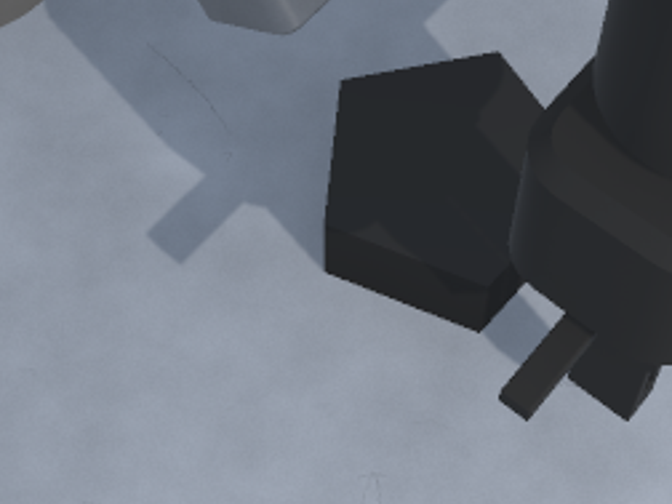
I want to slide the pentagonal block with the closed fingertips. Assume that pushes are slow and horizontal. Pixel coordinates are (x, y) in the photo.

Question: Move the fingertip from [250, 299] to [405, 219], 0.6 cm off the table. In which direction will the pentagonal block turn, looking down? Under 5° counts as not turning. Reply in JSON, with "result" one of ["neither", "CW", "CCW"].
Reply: {"result": "neither"}
